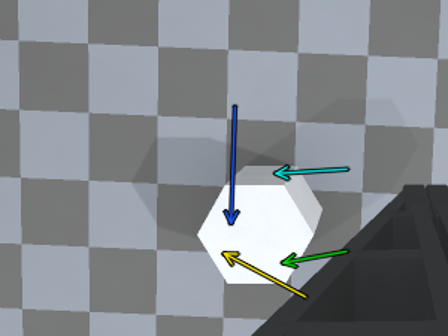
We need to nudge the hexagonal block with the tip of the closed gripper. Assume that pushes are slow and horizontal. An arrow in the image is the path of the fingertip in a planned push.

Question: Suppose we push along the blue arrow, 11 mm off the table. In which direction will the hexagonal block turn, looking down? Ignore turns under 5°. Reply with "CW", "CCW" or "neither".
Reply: CCW
